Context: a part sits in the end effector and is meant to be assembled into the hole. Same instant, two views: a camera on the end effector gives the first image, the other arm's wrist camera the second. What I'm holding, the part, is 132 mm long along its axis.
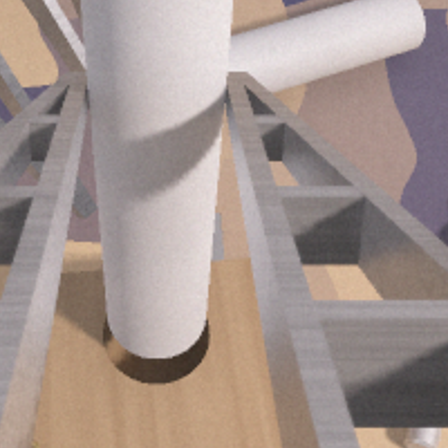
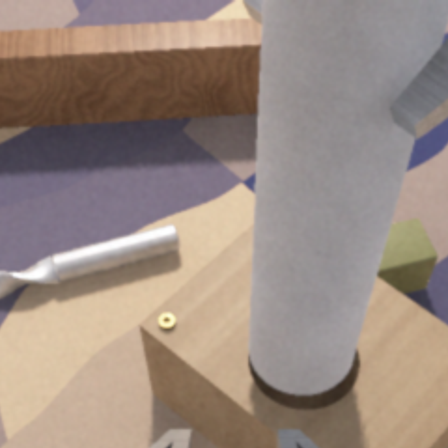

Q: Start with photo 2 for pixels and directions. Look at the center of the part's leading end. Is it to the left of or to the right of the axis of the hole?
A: left
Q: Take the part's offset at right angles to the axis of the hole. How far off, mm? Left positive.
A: 1.2 mm
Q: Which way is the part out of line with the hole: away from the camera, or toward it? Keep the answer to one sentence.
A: It is out of line toward the camera.
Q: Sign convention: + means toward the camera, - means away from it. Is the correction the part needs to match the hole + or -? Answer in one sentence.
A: The correction is -.
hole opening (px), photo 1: (156, 332)
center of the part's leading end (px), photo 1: (156, 312)
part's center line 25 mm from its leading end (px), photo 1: (156, 263)
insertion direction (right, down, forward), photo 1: [0.00, 0.69, 0.73]
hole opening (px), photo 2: (304, 360)
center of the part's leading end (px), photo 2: (301, 348)
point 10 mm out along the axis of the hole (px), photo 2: (307, 340)
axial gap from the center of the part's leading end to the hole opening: 8.1 mm
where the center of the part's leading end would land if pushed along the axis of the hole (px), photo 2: (298, 364)
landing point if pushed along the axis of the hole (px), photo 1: (156, 326)
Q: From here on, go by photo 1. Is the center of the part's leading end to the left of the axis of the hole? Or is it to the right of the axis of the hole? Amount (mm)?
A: 0.1 mm right
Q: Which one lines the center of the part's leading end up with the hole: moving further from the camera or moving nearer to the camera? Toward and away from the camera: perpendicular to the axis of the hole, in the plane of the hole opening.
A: nearer
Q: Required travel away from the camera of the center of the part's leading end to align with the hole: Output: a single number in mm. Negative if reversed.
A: -2.0
